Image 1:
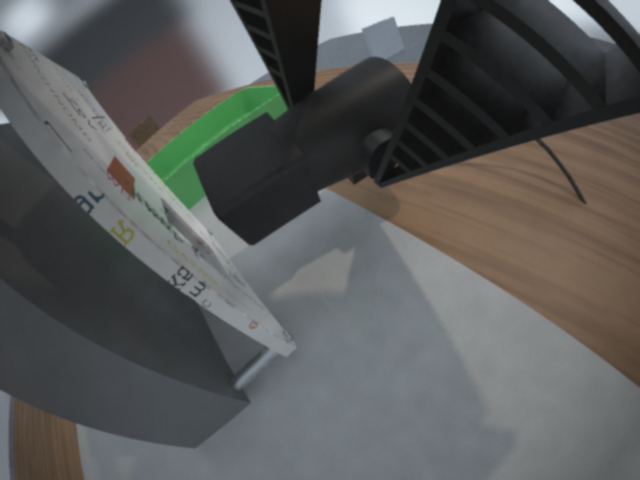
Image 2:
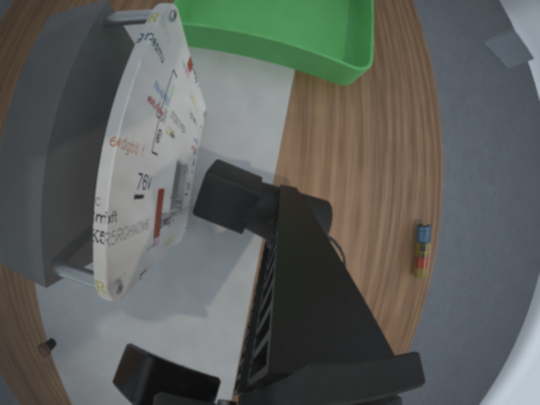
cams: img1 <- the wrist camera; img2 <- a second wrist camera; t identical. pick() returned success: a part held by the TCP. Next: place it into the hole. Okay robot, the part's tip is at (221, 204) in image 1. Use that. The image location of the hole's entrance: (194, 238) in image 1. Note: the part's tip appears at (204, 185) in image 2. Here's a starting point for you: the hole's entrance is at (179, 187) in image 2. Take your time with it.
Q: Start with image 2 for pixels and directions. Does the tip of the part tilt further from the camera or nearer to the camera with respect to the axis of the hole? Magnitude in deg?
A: nearer, 1 degree
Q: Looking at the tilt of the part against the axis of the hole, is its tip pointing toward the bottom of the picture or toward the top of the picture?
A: up
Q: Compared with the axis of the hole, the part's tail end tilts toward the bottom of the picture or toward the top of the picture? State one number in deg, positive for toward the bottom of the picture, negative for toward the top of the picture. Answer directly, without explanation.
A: 14
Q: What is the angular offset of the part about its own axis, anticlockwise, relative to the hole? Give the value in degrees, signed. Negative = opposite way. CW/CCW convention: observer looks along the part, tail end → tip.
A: 24
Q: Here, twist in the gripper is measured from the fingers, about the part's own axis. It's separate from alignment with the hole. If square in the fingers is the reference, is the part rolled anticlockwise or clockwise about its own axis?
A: clockwise
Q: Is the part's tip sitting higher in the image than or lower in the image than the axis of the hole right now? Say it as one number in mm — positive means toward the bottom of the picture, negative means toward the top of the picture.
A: -3
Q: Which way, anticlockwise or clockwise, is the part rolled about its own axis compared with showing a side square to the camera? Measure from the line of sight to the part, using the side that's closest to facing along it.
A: anticlockwise
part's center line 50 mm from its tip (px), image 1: (352, 123)
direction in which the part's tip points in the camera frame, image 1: [-0.83, 0.55, -0.06]
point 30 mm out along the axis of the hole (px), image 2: (235, 195)
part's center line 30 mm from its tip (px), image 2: (257, 206)
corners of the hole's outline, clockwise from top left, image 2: (177, 159), (188, 165), (181, 209), (169, 213)
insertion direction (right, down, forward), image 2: [-0.98, -0.14, -0.16]
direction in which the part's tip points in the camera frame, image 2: [-0.91, -0.37, -0.19]
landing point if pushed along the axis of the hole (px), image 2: (180, 181)
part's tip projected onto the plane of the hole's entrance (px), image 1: (190, 233)
